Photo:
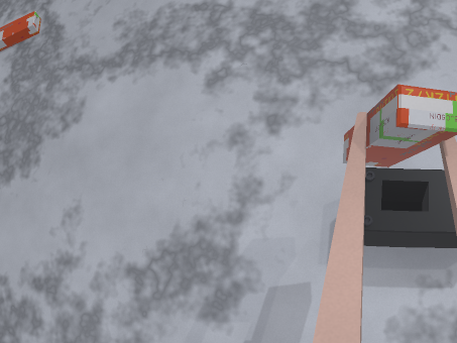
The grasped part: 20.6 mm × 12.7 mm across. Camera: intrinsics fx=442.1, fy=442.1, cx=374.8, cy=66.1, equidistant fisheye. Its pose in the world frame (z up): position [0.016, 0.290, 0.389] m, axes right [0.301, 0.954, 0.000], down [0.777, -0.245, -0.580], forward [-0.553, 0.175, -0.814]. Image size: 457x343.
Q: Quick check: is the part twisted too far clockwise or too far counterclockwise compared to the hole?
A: counterclockwise
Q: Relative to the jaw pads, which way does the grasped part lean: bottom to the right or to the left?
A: Left
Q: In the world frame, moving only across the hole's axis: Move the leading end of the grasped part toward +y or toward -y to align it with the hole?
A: +y
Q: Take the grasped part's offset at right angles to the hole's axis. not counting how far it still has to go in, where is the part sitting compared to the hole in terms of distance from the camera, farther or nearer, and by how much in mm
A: farther, 4 mm
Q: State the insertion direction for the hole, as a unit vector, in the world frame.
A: [0.00, 0.00, -1.00]
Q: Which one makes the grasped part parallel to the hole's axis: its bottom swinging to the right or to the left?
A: Right
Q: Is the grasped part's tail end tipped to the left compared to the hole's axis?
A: No
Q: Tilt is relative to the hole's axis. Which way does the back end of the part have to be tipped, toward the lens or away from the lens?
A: Away from the lens
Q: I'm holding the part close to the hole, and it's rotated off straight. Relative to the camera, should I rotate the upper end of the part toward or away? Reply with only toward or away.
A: away
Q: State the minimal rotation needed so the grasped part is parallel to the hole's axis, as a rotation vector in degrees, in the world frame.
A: [12, -18, 0]
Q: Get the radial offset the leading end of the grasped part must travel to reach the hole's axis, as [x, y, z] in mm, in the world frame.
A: [10.9, 17.4, 0.0]
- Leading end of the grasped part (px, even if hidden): [365, 151]
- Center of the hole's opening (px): [405, 195]
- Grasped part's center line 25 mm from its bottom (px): [383, 139]
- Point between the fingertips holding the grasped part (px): [401, 115]
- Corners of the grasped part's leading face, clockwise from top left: [345, 137], [386, 141], [386, 165], [344, 161]
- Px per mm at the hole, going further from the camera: 1.8
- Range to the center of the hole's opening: 23.6 cm
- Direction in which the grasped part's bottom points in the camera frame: [-0.29, 0.36, 0.89]
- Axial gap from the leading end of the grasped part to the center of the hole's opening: 46 mm
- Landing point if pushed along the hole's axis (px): [367, 186]
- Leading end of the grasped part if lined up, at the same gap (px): [411, 162]
